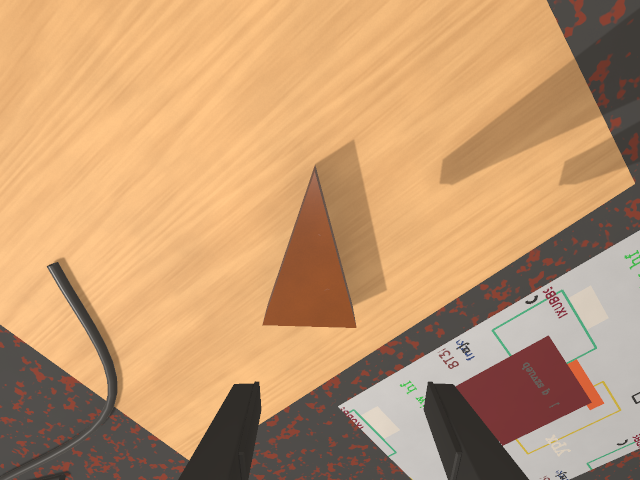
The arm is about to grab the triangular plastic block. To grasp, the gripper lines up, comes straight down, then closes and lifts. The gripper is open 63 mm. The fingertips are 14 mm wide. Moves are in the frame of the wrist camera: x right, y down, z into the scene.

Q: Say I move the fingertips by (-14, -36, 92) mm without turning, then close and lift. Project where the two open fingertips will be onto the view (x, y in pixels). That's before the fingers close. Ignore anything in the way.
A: (264, 275) and (360, 275)

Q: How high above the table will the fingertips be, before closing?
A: 18 mm

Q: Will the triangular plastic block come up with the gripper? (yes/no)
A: yes

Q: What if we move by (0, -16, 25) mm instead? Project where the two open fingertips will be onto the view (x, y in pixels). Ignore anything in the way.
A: (270, 335) and (408, 335)

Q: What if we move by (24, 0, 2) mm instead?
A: (323, 392) and (484, 392)

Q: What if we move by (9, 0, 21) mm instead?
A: (288, 373) and (430, 374)

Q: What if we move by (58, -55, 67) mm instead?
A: (381, 246) and (489, 247)

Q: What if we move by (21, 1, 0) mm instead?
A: (315, 396) and (479, 396)

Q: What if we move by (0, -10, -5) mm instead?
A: (258, 373) and (429, 374)

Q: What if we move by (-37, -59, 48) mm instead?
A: (206, 240) and (327, 240)
